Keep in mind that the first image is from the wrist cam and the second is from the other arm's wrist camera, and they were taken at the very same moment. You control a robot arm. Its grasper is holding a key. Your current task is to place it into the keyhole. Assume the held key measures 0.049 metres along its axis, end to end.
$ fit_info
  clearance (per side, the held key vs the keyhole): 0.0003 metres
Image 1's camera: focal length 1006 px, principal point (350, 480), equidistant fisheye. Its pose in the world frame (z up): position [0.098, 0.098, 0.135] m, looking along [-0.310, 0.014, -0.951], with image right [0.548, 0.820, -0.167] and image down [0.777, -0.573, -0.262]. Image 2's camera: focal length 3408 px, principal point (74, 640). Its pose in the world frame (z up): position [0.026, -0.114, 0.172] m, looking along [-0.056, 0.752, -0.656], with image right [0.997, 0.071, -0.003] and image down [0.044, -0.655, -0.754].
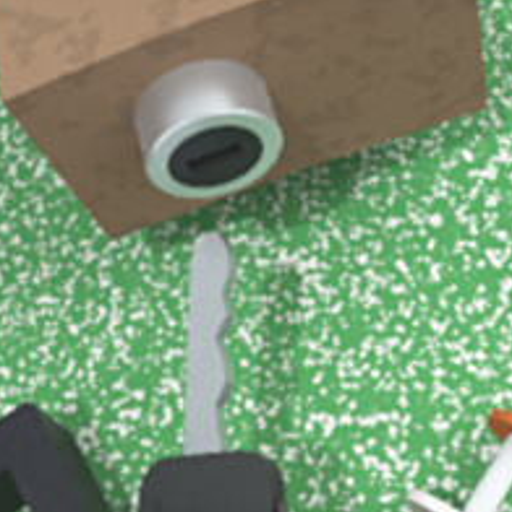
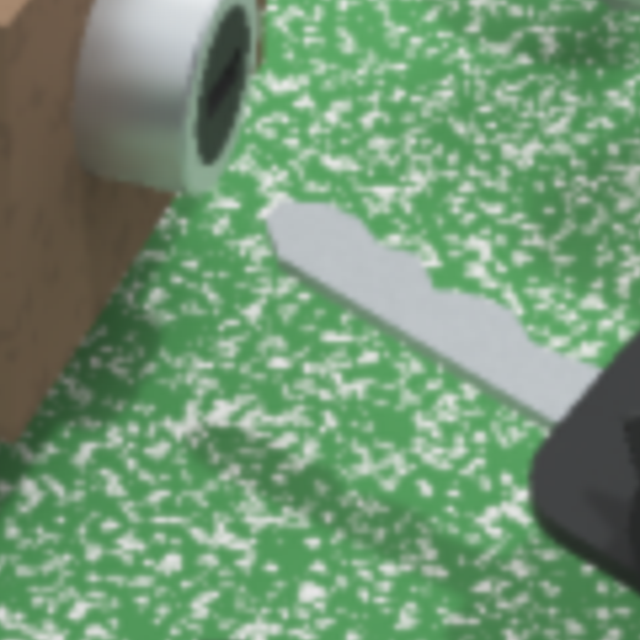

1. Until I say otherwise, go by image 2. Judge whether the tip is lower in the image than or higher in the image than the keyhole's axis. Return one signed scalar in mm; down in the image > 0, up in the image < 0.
+8.9
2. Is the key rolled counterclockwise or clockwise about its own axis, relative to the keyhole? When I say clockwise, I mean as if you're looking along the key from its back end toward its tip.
Counterclockwise
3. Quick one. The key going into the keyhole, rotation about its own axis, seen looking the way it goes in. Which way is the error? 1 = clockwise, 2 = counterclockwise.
2
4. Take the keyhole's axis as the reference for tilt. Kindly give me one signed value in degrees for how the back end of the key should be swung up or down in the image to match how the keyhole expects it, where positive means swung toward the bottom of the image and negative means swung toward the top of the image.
-17°
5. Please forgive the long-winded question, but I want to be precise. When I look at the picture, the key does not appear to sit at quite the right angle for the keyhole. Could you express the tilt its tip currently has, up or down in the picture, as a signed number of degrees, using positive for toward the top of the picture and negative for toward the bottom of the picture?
+17°
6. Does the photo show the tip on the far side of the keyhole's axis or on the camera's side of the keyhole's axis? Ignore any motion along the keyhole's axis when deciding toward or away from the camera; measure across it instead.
Far side
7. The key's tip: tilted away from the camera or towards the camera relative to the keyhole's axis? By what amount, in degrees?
Away, 11 degrees
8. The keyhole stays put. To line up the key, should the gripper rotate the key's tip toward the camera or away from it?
Rotate the tip 11° toward the camera.
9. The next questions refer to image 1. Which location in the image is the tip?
(215, 234)
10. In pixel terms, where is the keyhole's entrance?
(215, 157)
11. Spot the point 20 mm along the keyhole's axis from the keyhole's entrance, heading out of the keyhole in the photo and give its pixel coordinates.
(254, 289)
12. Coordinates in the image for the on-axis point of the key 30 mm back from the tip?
(209, 465)
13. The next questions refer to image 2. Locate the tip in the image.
(273, 216)
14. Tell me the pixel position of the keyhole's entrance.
(222, 85)
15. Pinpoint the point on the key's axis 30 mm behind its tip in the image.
(599, 410)
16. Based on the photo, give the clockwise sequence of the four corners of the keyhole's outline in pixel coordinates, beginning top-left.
(238, 47), (237, 77), (207, 123), (207, 93)
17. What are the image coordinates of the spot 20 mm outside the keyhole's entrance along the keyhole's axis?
(478, 136)
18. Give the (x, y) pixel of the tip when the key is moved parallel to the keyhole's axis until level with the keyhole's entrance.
(204, 201)
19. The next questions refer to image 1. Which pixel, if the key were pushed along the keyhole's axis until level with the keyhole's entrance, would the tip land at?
(206, 201)
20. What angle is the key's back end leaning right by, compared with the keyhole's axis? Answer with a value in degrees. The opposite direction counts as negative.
-17
